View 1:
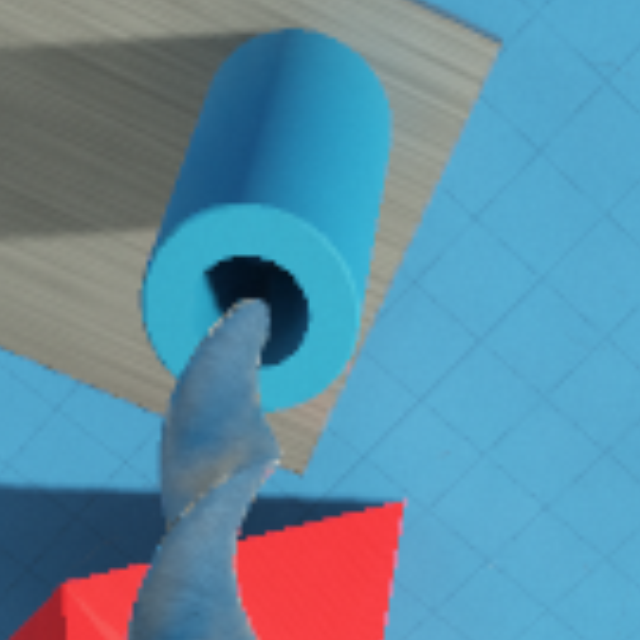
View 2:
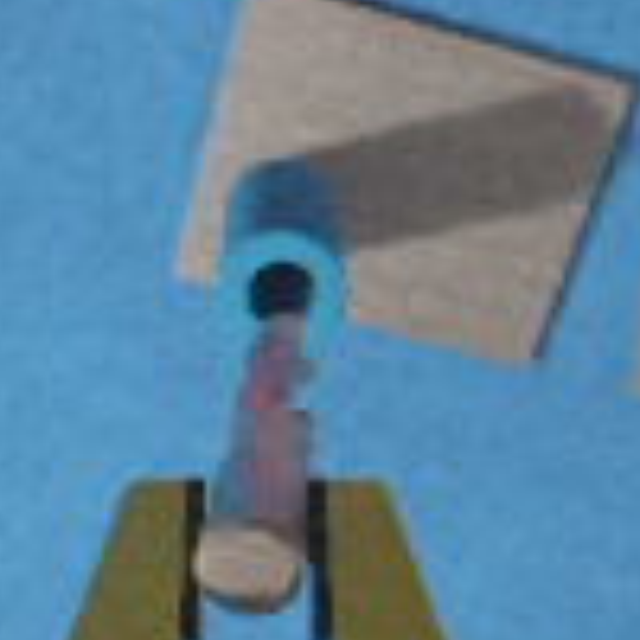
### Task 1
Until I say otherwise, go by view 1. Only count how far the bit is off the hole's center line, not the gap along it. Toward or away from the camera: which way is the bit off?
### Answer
Toward the camera

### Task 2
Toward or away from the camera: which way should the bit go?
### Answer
Away from the camera

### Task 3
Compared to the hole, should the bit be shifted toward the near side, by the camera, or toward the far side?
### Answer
Toward the far side, 3.5 mm.

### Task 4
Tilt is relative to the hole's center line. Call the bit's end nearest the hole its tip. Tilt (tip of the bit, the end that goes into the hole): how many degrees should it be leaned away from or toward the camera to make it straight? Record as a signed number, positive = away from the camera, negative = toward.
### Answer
6°

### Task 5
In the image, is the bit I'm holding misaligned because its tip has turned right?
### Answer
No

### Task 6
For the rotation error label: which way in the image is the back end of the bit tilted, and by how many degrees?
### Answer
Right, 4°

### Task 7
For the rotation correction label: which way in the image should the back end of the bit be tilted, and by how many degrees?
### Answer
Left, 4°
